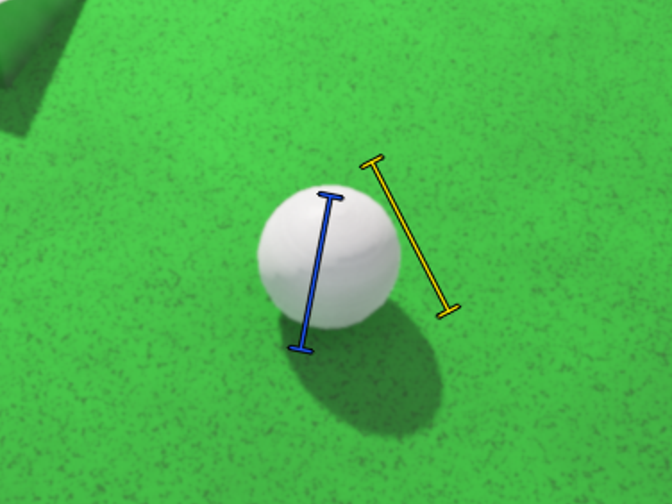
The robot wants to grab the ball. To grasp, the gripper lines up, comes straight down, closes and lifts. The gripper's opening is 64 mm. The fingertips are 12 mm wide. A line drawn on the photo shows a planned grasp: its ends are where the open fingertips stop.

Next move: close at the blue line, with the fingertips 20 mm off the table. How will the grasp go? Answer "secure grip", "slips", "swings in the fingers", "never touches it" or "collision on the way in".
secure grip
